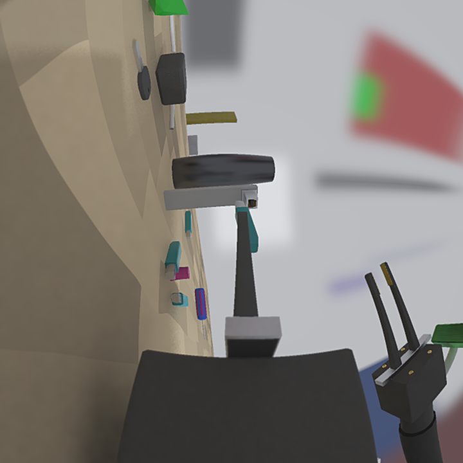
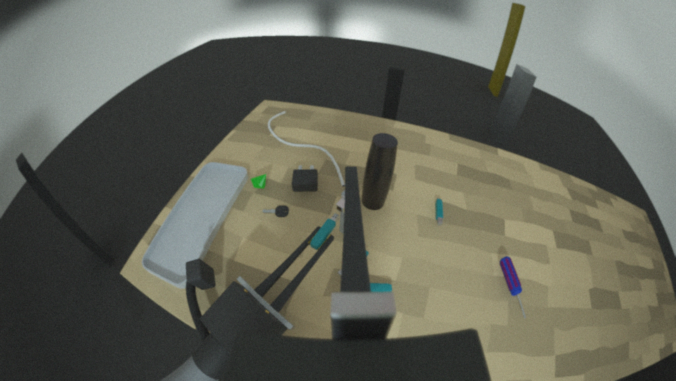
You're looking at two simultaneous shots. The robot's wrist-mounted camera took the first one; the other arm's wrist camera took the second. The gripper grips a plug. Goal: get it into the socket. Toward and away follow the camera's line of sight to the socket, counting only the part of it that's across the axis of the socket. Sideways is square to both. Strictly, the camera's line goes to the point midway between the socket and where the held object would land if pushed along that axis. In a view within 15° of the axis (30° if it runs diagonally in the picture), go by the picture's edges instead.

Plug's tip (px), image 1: (239, 204)
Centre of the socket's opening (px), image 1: (252, 203)
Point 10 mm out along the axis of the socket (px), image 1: (254, 208)
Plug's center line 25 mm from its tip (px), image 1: (244, 222)
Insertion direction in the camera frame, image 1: [-0.13, -0.53, 0.84]
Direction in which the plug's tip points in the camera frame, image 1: [-0.13, -0.64, 0.76]
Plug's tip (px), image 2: (336, 215)
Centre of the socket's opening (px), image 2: (339, 208)
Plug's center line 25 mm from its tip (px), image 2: (326, 229)
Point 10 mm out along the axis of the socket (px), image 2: (334, 213)
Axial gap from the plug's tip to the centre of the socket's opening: 2.9 mm
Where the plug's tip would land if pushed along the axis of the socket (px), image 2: (338, 214)
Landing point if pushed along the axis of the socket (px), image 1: (238, 202)
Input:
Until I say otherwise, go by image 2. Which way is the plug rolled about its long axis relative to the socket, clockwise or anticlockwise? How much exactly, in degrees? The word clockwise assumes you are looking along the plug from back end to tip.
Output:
Can't tell exactly from this view: probably between 14 degrees clockwise and 15 degrees anticlockwise. A closer look or another angle would help.
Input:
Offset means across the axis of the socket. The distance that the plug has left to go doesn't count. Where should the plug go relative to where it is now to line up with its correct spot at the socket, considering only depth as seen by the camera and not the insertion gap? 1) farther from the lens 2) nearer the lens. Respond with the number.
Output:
2
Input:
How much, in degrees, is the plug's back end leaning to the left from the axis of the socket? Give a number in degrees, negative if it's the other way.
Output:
-7
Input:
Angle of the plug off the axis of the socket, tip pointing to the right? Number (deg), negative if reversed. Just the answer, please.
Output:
-7
